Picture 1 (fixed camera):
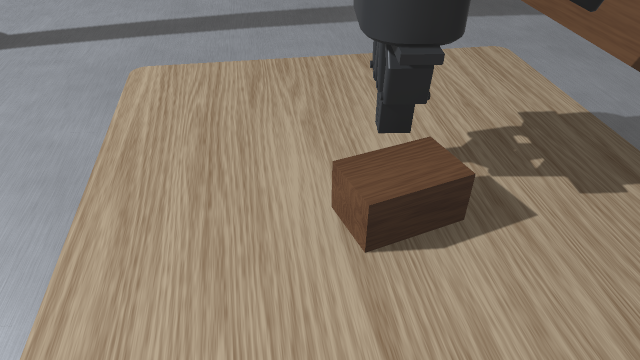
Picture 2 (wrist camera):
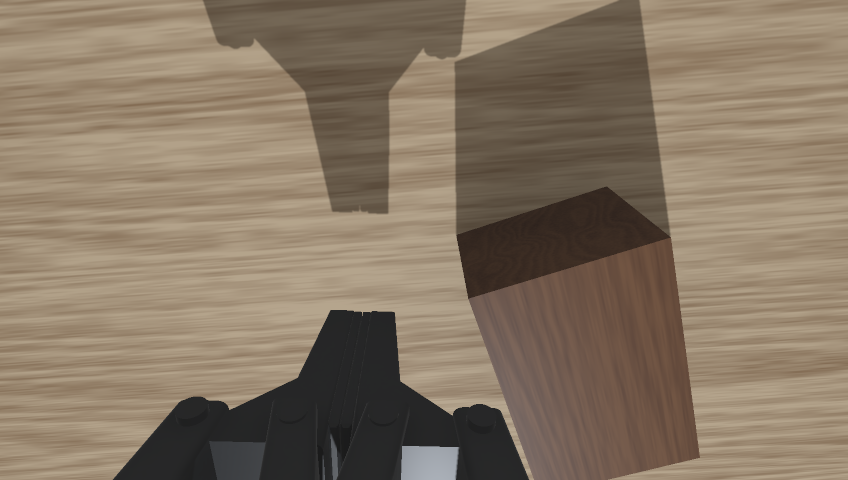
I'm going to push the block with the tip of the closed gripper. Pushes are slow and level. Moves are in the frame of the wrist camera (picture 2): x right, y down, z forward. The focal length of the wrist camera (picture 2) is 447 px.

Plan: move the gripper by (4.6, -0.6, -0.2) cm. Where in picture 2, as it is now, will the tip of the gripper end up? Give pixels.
(564, 322)

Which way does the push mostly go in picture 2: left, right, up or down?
right

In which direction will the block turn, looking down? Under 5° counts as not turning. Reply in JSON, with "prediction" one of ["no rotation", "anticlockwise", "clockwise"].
{"prediction": "clockwise"}
